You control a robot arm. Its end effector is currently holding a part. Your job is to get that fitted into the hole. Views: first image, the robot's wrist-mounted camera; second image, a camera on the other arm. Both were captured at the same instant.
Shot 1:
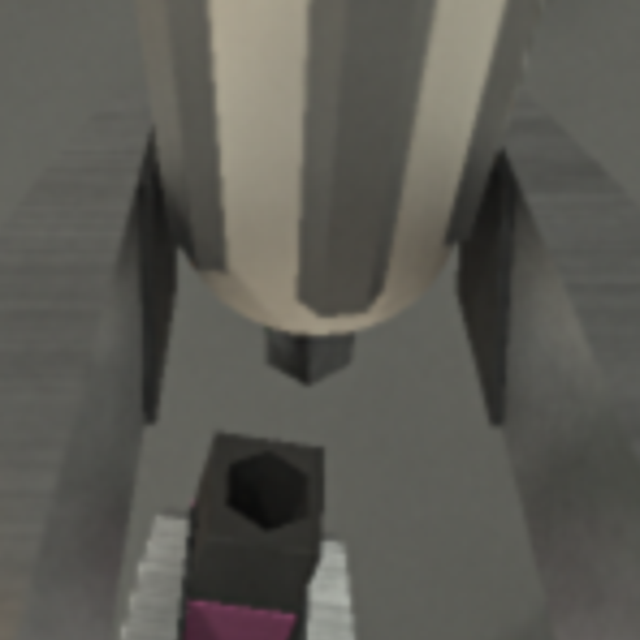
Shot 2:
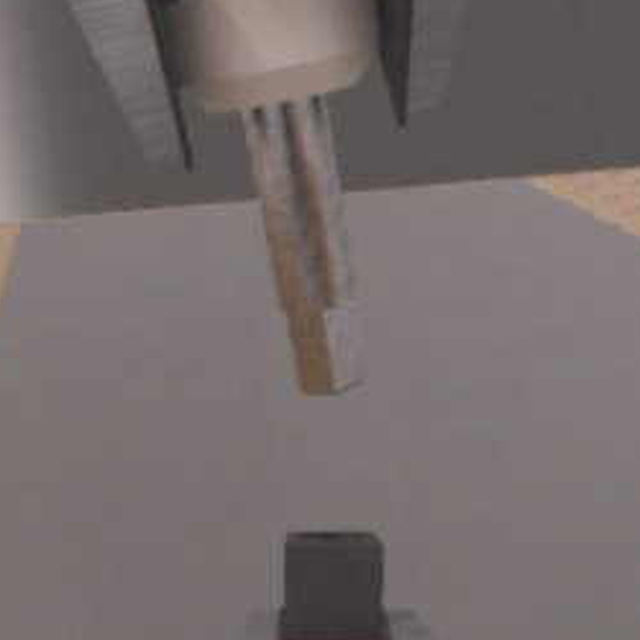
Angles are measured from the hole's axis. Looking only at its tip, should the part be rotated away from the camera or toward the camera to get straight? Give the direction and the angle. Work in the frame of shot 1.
Toward the camera, 22°
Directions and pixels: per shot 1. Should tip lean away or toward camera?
toward
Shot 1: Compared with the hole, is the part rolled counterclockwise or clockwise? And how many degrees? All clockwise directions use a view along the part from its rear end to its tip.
counterclockwise, 4 degrees
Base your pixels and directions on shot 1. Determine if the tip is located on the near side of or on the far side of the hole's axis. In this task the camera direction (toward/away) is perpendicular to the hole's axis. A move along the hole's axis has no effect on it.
far side
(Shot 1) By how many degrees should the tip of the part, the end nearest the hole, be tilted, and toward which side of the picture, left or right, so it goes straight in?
5° to the left
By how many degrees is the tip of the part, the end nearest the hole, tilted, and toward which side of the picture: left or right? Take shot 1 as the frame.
5° to the right
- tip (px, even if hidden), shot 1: (308, 342)
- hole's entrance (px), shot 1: (268, 490)
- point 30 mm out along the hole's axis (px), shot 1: (337, 302)
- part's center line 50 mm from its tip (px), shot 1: (323, 105)
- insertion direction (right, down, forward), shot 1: [-0.21, 0.70, 0.68]
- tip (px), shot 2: (331, 384)
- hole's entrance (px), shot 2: (332, 536)
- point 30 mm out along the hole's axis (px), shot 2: (333, 277)
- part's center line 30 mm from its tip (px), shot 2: (286, 114)
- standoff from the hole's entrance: 18.2 mm
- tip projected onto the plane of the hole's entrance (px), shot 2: (330, 532)
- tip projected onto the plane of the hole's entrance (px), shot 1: (269, 450)
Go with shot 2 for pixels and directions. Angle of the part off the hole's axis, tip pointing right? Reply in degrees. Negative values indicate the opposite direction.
10
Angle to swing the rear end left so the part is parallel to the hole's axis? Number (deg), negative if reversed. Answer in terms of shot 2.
-10
